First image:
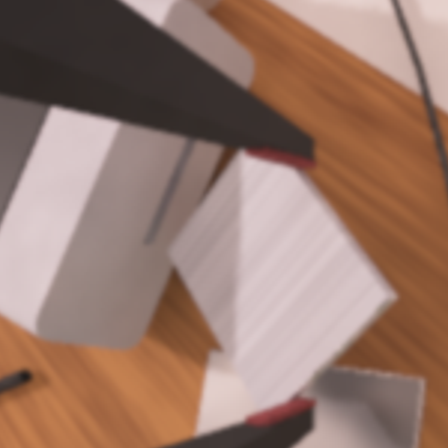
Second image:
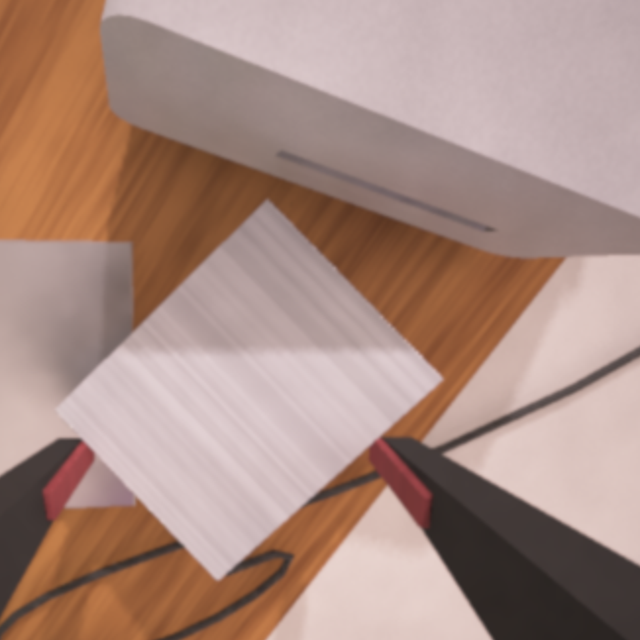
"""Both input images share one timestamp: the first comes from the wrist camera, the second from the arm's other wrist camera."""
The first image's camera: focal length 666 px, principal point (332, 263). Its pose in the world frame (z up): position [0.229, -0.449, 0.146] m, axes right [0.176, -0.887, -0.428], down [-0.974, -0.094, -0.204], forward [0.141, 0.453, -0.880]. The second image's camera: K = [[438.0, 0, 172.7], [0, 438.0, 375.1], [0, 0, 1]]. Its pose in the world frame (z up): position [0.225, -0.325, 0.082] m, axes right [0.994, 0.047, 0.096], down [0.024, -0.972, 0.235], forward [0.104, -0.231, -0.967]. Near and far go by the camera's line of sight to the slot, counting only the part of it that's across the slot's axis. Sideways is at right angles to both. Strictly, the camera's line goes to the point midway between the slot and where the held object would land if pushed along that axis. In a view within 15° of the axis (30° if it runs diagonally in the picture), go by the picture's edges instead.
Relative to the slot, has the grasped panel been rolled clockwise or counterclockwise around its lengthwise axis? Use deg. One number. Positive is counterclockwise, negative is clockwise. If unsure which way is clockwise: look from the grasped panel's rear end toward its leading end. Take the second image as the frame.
+14
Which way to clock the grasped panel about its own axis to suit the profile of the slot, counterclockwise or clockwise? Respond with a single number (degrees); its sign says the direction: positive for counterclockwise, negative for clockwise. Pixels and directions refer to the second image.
-14
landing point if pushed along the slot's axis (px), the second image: (391, 184)
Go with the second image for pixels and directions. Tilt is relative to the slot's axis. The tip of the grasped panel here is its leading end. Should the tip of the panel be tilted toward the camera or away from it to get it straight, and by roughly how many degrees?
Toward the camera, 15°
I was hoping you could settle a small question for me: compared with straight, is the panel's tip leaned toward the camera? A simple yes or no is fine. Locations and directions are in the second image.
No
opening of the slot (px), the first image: (179, 168)
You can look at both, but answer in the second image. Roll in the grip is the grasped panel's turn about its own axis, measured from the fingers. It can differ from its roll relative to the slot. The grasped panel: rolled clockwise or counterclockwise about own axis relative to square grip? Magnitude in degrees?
clockwise, 3°
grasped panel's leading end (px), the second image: (352, 289)
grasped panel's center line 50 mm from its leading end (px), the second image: (181, 450)
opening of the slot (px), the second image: (389, 193)
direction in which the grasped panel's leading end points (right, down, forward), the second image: [0.72, -0.69, -0.09]
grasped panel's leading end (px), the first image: (215, 191)
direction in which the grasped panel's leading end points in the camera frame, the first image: [-0.52, -0.74, 0.43]
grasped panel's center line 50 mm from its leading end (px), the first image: (300, 321)
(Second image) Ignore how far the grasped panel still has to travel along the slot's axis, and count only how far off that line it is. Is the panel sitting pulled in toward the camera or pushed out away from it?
Pulled in toward the camera, 6.3 mm.
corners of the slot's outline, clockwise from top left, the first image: (207, 91), (215, 96), (152, 245), (142, 242)
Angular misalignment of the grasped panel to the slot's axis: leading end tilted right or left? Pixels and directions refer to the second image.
right
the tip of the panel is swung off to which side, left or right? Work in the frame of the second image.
right
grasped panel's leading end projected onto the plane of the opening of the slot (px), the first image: (164, 172)
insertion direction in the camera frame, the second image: [0.29, -0.94, -0.20]
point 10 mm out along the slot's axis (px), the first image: (202, 177)
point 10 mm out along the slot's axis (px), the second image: (371, 240)
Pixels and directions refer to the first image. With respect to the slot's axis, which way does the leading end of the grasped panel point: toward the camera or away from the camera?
away
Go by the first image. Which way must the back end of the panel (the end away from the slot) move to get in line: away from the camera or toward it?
Away from the camera
